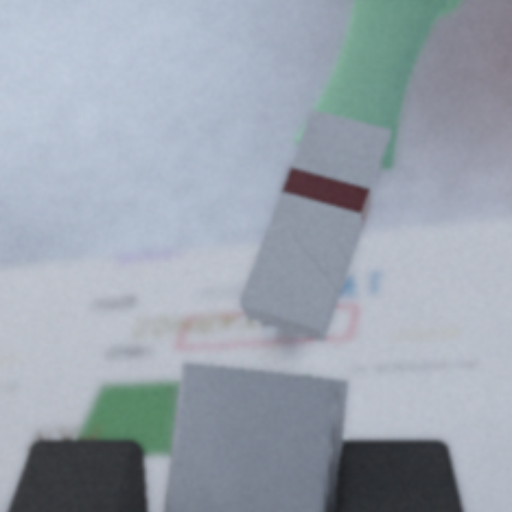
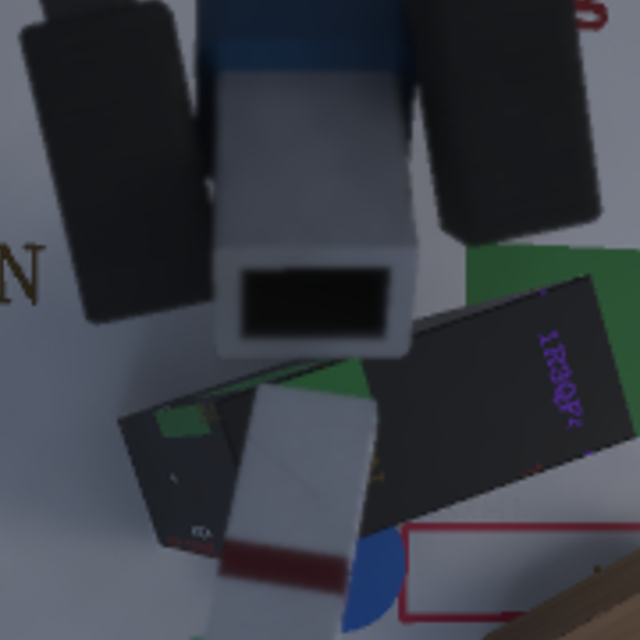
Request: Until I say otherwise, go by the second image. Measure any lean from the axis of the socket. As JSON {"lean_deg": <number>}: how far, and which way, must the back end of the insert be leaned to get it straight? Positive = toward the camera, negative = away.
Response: {"lean_deg": 13}
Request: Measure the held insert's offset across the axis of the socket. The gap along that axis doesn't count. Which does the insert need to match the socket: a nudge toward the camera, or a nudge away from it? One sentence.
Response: It needs a nudge toward the camera.
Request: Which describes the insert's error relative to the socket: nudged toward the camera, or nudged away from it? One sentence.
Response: It's nudged away from the camera.
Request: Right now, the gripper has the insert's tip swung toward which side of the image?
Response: Right
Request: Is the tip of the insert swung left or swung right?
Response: It's swung right.
